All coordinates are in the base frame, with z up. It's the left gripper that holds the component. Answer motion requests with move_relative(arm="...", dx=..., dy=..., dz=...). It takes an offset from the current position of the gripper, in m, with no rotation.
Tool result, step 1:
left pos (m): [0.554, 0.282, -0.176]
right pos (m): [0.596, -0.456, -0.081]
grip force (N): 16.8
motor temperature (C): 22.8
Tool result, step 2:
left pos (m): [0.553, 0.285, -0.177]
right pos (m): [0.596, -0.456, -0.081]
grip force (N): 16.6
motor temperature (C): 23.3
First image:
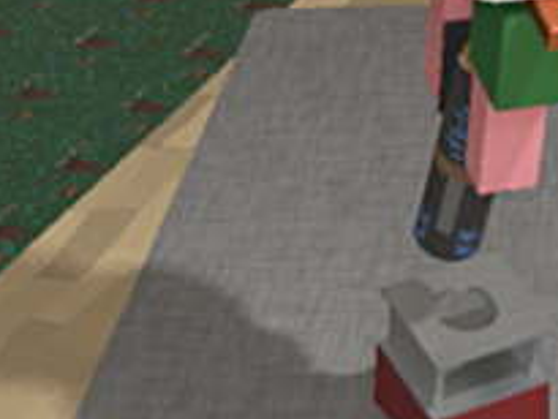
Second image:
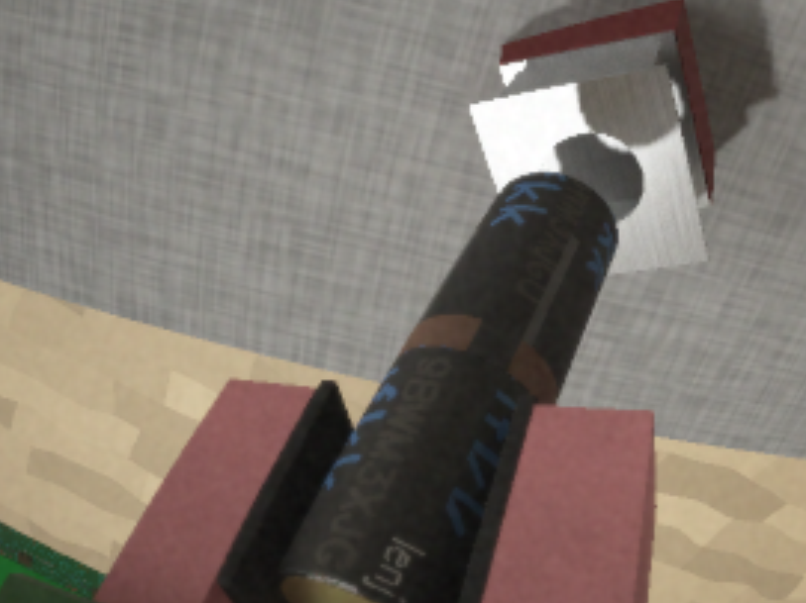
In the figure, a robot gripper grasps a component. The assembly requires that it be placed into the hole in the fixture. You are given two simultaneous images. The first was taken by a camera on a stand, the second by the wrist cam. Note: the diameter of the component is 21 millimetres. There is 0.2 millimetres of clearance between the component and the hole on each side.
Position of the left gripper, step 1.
[0.554, 0.282, -0.176]
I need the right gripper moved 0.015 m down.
move_relative(arm="right", dx=0.000, dy=0.000, dz=-0.015)
